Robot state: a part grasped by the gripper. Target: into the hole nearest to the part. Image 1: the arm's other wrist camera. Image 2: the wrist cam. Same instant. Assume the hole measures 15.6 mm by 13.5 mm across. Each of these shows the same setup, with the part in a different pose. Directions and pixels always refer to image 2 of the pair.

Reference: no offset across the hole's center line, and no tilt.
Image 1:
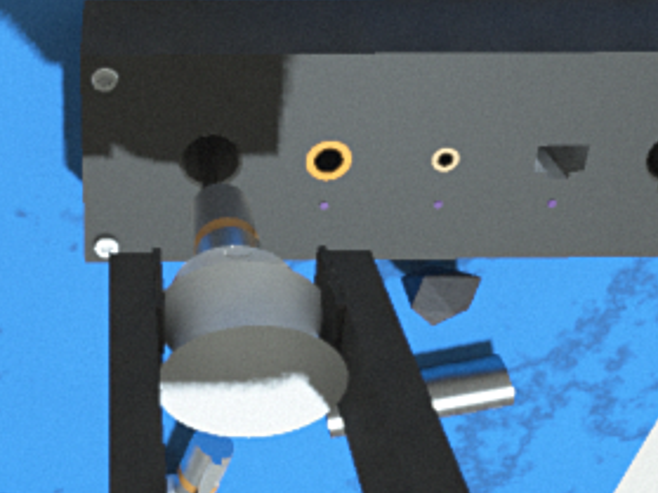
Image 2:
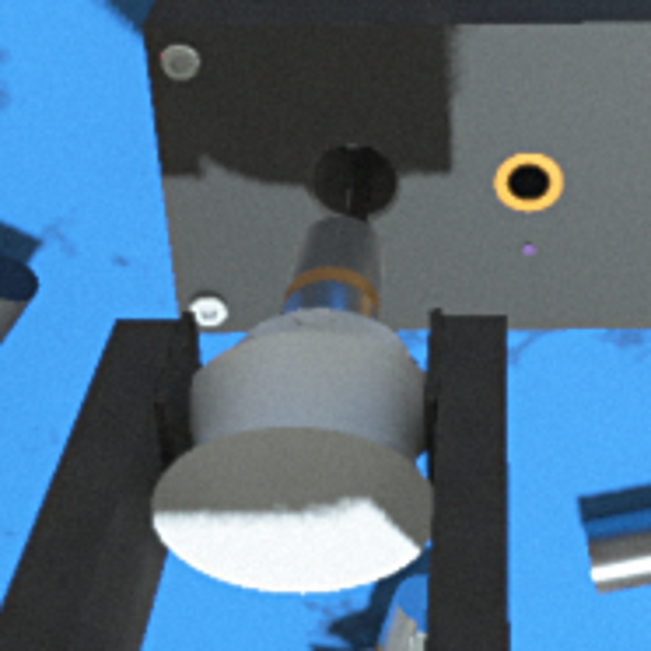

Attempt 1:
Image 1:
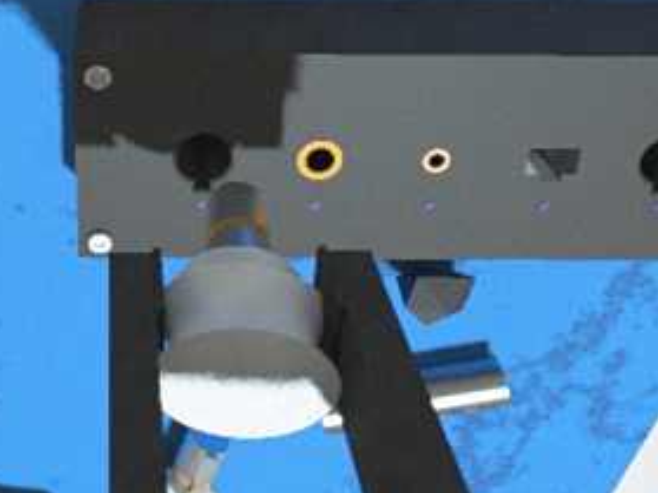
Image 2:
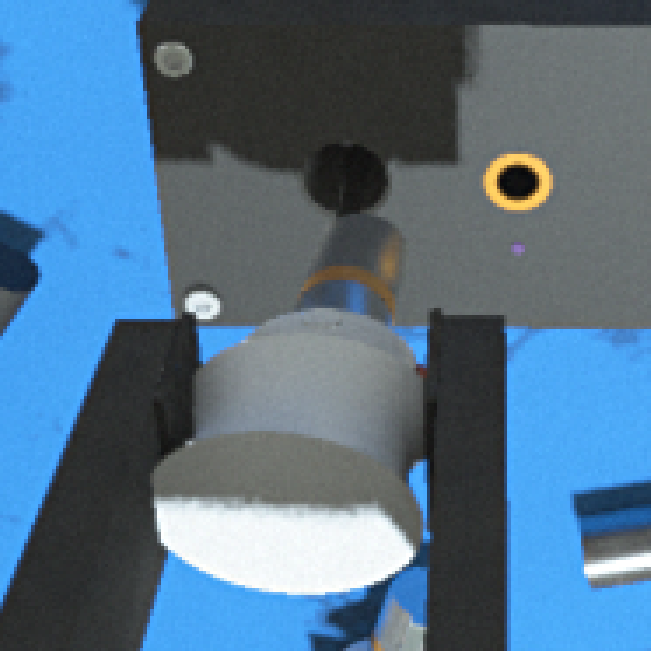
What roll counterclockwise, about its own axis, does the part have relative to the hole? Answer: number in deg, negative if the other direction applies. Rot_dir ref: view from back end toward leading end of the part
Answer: 0
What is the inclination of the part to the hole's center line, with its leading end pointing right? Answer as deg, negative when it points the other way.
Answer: 4
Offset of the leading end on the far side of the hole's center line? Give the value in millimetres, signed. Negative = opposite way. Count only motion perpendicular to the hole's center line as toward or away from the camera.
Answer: -2.9
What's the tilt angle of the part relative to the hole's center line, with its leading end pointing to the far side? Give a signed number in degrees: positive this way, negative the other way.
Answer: -2
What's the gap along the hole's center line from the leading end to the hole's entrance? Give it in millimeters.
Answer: 21.1 mm

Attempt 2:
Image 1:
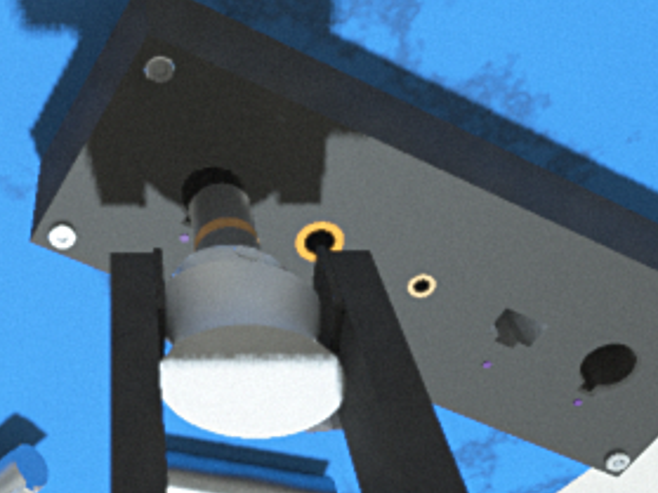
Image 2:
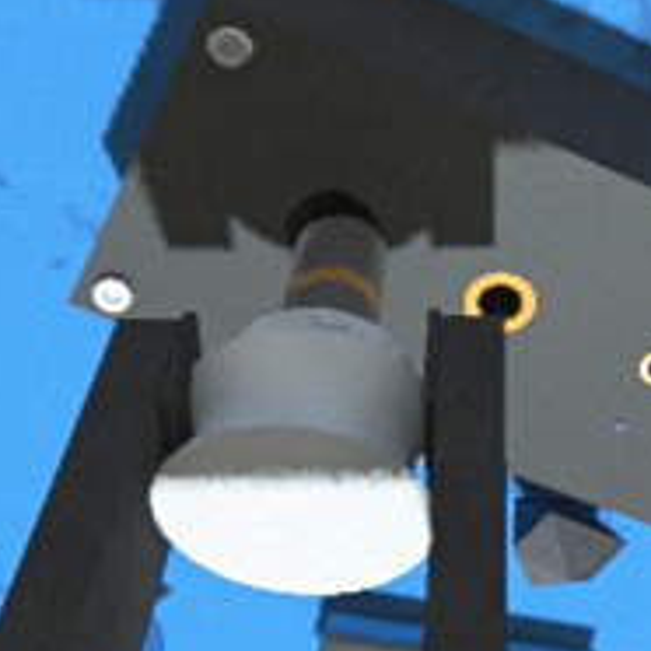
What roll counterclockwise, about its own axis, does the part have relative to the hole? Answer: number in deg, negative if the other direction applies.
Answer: 14
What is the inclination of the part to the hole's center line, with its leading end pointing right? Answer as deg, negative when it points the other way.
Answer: 0
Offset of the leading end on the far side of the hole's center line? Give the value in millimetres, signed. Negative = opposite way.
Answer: 1.6
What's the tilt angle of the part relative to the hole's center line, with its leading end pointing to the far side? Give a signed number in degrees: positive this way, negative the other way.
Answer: 0
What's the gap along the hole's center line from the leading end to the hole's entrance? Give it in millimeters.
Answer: 2.0 mm

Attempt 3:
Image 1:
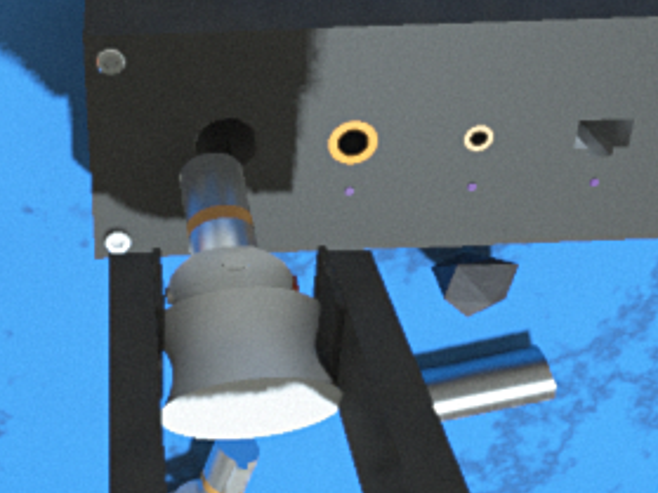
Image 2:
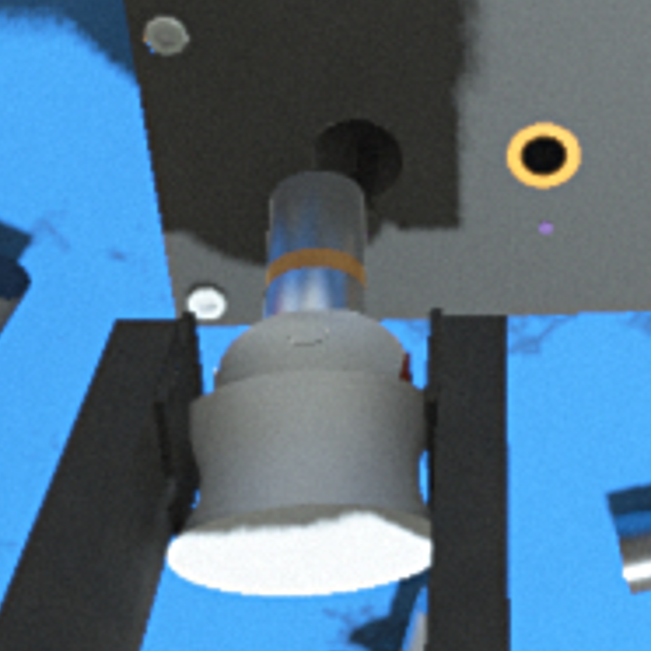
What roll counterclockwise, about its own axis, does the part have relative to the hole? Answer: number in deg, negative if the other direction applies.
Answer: -2
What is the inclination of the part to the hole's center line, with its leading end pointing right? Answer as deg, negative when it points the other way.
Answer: -8
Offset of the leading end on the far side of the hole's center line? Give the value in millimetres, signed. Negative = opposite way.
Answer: 1.3
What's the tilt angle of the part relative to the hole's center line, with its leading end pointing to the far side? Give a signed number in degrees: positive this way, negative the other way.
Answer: -20
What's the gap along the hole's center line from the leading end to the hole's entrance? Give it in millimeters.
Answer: 9.4 mm

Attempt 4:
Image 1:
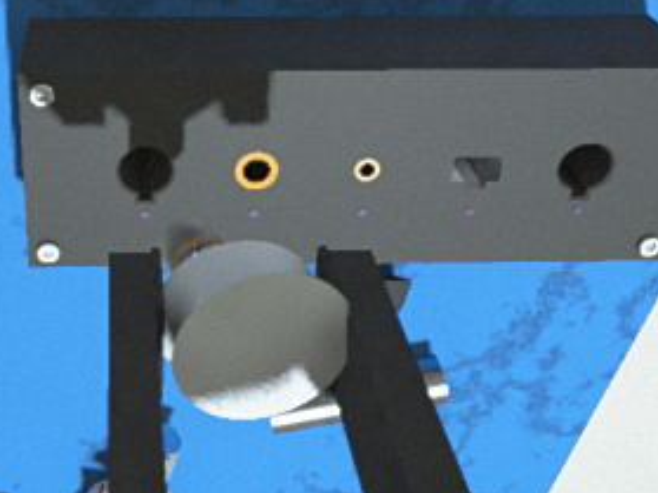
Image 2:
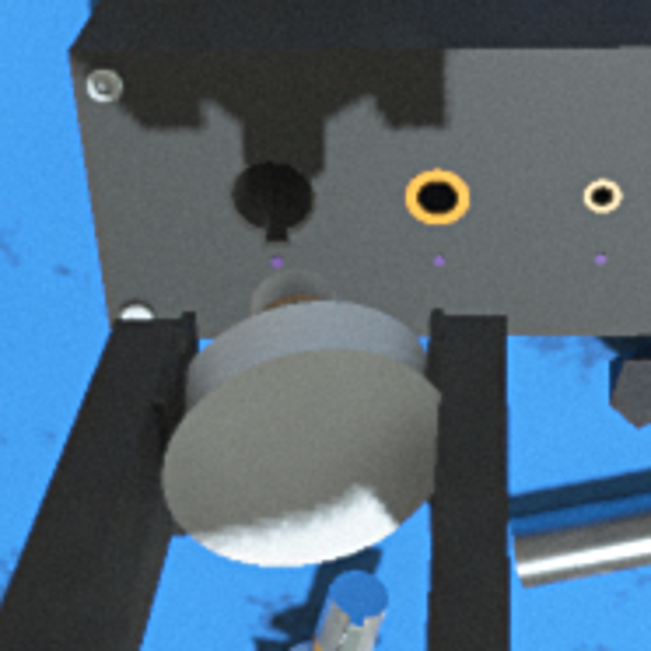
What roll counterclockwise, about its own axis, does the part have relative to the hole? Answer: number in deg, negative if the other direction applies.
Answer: 8
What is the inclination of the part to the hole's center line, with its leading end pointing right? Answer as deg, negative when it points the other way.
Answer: -5
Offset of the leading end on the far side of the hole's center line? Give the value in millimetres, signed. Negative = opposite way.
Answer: -2.5
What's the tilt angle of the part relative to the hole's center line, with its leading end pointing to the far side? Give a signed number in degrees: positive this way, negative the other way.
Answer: 20
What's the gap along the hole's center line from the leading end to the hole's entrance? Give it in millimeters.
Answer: 31.0 mm
